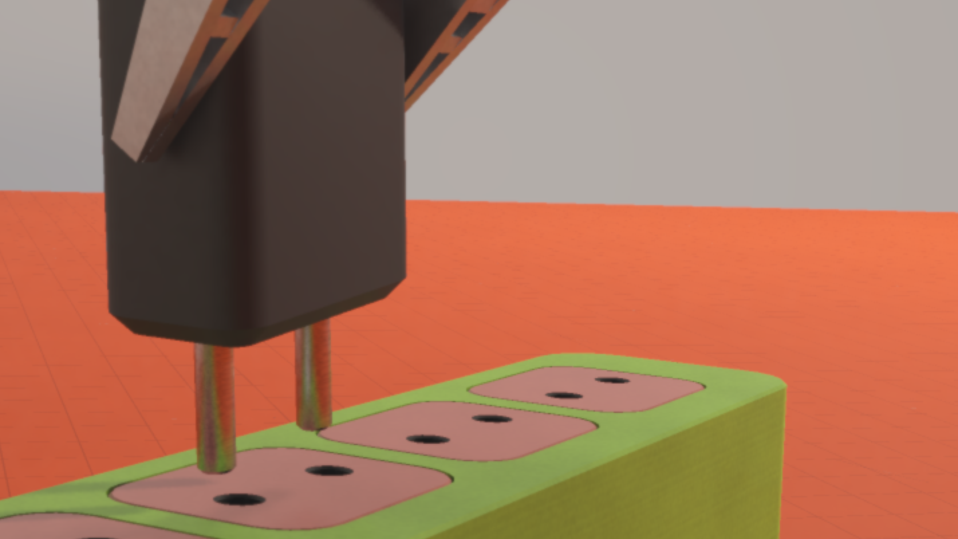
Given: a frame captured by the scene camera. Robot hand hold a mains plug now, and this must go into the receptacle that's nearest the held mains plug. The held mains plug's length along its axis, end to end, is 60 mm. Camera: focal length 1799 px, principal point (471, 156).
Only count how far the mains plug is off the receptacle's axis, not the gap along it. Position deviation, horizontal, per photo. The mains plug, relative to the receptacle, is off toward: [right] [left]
Left

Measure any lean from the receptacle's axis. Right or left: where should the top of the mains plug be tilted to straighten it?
right

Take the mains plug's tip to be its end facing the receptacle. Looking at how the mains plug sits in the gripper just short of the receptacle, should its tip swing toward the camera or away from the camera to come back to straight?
Its tip should swing 5° toward the camera.

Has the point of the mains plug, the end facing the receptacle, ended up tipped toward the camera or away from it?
Away from it

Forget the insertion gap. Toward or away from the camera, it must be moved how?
Away from the camera

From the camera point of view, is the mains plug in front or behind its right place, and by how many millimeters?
In front, 3.2 mm

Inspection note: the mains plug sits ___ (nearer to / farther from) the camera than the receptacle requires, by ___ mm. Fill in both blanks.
Nearer to, 3.2 mm
